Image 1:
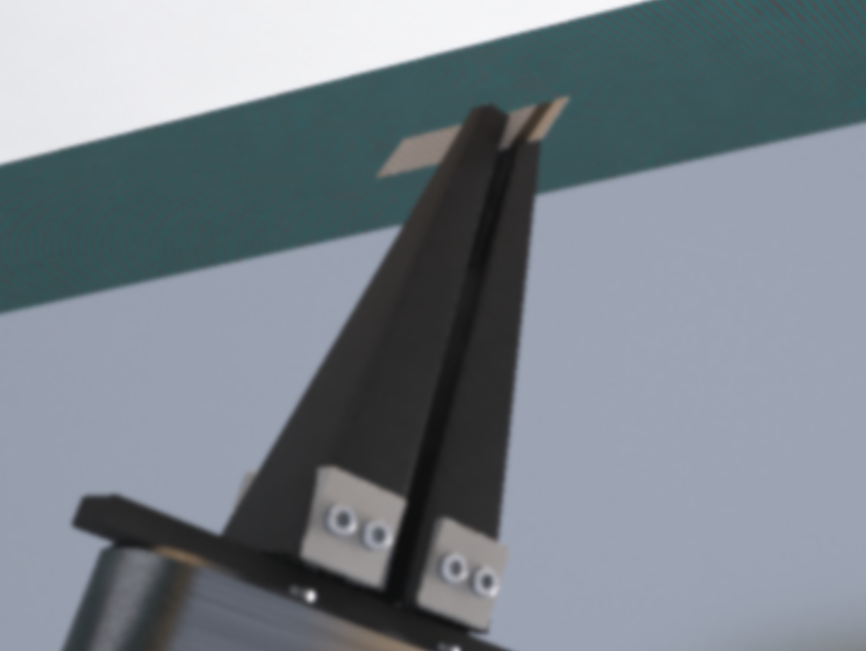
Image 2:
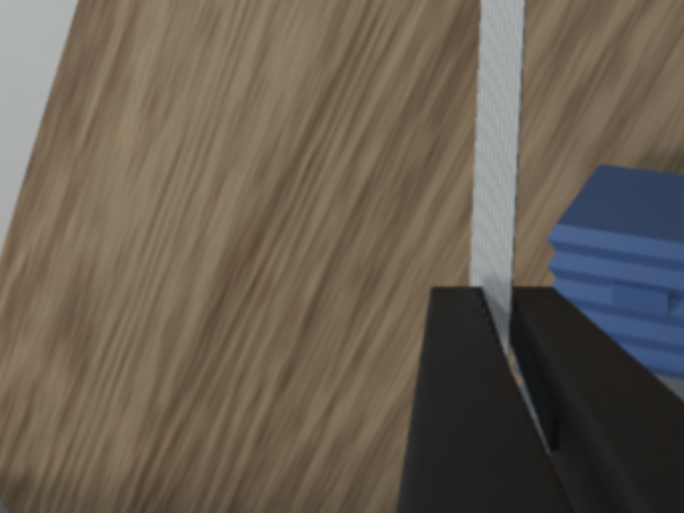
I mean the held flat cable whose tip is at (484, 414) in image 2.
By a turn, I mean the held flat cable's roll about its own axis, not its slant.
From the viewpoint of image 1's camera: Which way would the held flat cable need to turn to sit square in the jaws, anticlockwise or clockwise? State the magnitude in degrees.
anticlockwise, 16°
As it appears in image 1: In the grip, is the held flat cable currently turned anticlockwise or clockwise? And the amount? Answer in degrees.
clockwise, 16°
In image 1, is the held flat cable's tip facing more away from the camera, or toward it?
toward
